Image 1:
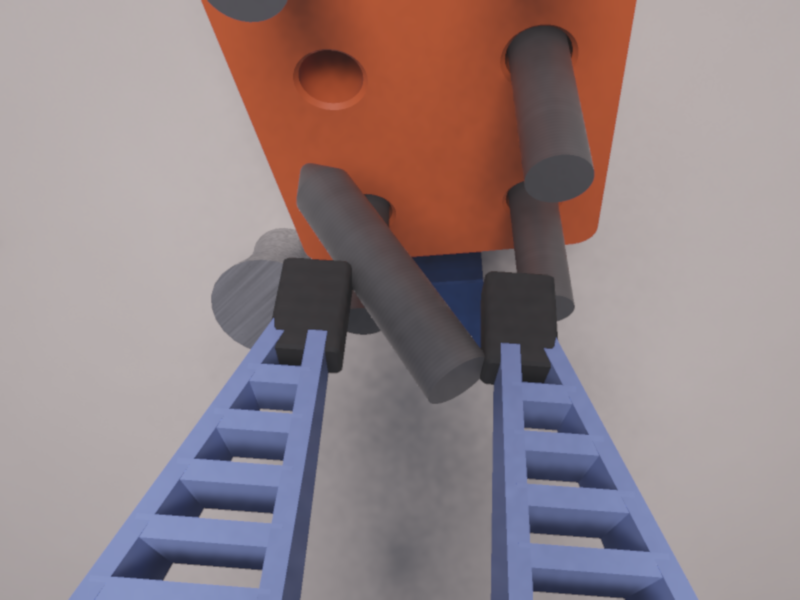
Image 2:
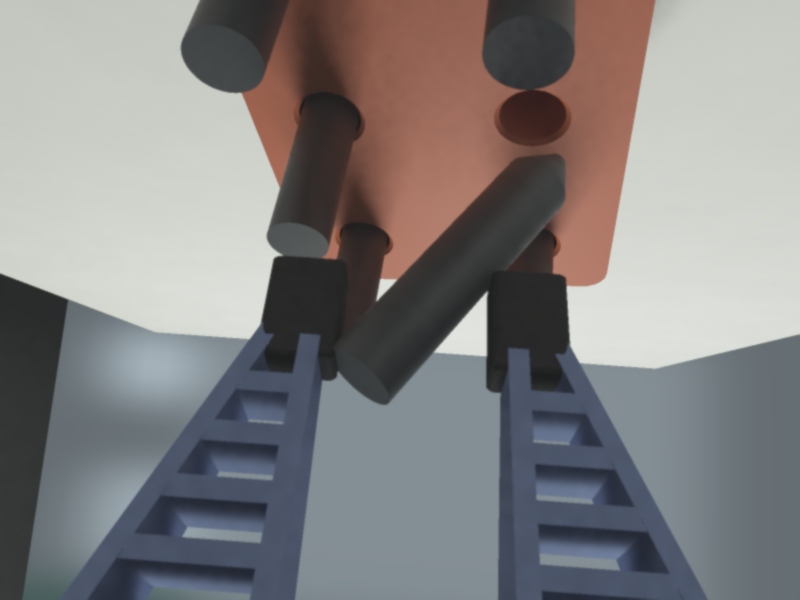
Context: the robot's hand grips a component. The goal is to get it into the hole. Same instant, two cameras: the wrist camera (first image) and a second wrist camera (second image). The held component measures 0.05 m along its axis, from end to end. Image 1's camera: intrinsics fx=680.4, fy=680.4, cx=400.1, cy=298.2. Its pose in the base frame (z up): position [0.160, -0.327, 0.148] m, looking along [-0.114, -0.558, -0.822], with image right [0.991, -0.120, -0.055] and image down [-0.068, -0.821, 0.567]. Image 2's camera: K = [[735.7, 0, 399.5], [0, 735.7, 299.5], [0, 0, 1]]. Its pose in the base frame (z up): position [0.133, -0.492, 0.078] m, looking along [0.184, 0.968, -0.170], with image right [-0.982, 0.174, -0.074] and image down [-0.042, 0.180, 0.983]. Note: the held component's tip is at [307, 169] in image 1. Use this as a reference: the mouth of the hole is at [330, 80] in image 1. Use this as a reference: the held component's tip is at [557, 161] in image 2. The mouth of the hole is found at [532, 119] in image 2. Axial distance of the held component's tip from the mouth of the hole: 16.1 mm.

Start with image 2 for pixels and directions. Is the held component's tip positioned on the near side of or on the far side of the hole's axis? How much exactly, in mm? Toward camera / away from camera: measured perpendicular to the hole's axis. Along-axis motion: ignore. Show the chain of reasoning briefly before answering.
Image 2: tip at [557, 161], hole at [532, 119]
Image 1: tip at [307, 169], hole at [330, 80]
Let g be the gap along the axis, d the offset away from image 2's camera, and s the offset to the right in image 2
s ≈ 4.7 mm
In image 2 it looks 6.6 mm out along the axis: 0.69 g + 0.72 d - 0.02 s = 6.6
In image 1 it looks 15.8 mm out along the axis: 0.63 g - 0.74 d + 0.22 s = 15.8
Solving: g = 16.2 mm, d = -6.2 mm
So: Near side, 6.2 mm
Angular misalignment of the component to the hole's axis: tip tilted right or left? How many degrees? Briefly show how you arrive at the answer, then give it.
Tip at [557, 161]
30 mm back along its center line: [447, 280]
If it were straight, that would be at [553, 317]
The difference has a component of 107.6 px left
At about 6.99 px/mm, that's 107.6 / 6.99 = 15.4 mm
Its tail end leans asin(15.4 / 30) = 31° that way, so its tip points right
So: Right, 31°
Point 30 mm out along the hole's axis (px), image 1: [319, 202]
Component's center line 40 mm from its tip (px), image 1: [423, 331]
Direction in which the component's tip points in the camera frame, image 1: [-0.51, -0.72, 0.47]
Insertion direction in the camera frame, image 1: [0.01, -0.84, 0.55]
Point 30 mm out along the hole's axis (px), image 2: [524, 251]
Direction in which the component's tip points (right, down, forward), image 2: [0.63, -0.66, 0.41]
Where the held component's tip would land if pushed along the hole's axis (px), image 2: [559, 92]
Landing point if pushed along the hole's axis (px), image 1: [314, 108]
